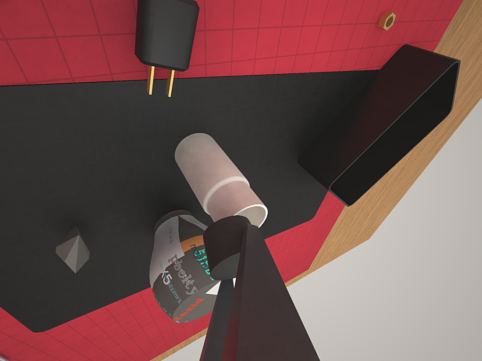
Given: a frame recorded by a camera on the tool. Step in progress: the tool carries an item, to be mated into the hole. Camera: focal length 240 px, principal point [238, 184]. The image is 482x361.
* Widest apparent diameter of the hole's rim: 48 px
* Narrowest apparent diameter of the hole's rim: 23 px
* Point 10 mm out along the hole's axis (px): [253, 234]
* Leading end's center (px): [226, 230]
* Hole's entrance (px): [245, 223]
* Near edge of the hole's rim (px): [239, 212]
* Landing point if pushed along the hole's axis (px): [222, 223]
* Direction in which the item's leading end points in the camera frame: [-0.34, -0.72, 0.61]
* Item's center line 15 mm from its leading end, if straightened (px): [238, 249]
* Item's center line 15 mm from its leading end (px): [234, 251]
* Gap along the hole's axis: 6 mm
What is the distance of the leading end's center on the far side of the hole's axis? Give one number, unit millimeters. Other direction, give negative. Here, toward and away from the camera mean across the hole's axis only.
-17
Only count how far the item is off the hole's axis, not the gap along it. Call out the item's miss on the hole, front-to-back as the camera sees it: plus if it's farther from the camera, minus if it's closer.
-17 mm
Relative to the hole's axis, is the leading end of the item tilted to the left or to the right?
Right
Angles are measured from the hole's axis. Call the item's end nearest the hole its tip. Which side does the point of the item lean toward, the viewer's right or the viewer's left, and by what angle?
The viewer's right, 10°
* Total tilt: 10 degrees
